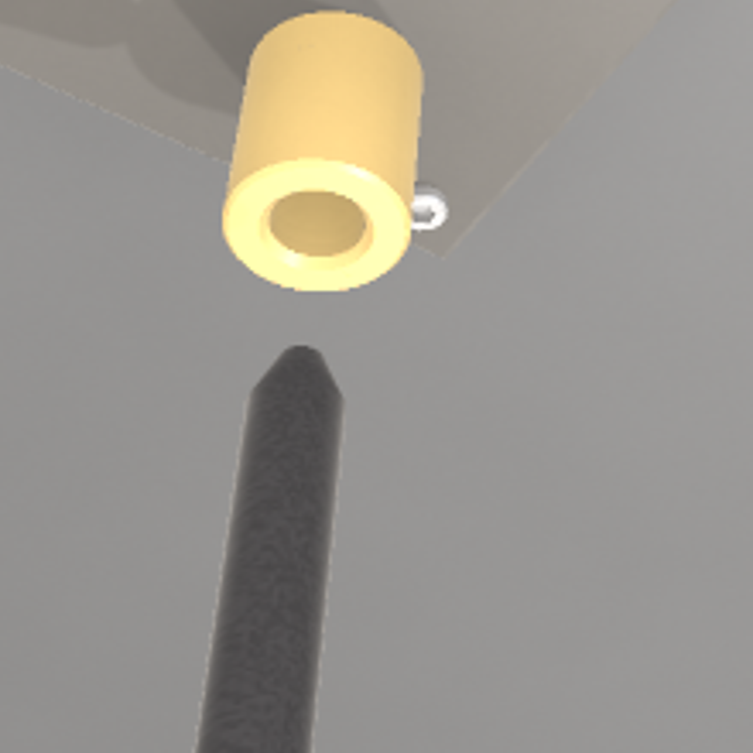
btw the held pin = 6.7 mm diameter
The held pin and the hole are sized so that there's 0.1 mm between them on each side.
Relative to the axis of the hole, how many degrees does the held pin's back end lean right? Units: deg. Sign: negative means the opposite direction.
0

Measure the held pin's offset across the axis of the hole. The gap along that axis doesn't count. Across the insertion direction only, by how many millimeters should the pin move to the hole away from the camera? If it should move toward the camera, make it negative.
-1 mm

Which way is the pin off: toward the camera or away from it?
Away from the camera, 1 mm.
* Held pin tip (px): (301, 361)
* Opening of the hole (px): (316, 230)
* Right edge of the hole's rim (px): (364, 235)
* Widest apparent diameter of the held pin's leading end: 48 px
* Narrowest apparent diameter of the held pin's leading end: 31 px
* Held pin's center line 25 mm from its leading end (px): (260, 692)
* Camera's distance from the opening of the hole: 15.6 cm
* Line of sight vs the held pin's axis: 50°

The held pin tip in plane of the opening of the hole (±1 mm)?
No
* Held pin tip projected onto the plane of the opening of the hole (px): (317, 238)
